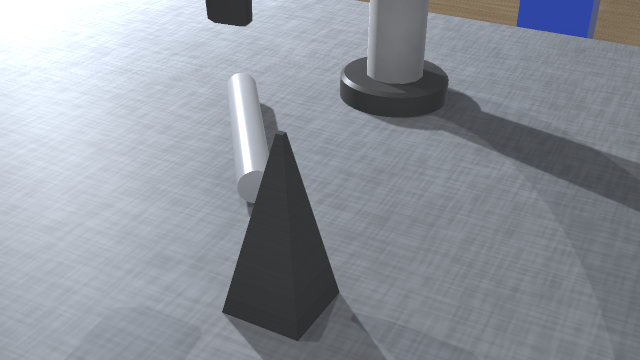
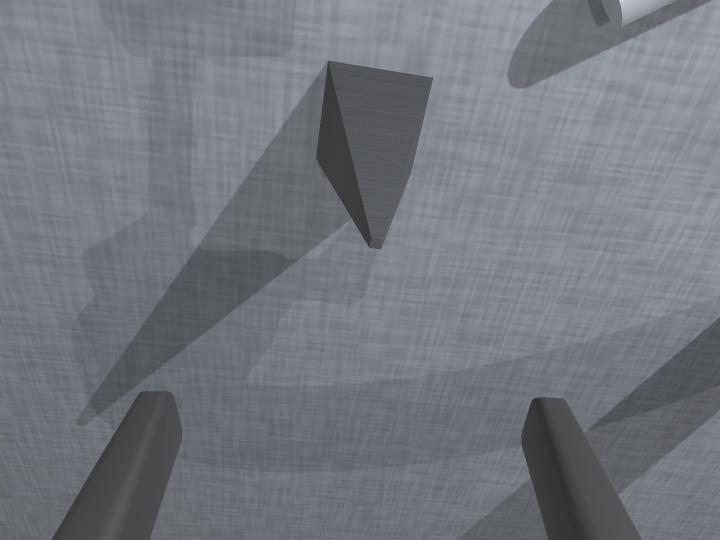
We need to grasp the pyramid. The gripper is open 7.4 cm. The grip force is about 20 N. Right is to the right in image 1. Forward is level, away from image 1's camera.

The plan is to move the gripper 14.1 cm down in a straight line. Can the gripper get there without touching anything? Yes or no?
Yes
